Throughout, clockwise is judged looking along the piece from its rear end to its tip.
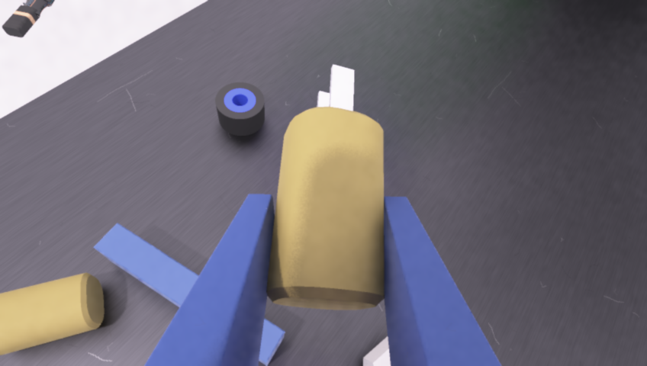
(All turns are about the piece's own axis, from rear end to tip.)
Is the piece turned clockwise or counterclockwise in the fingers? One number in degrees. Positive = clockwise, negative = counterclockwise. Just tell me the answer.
18.0
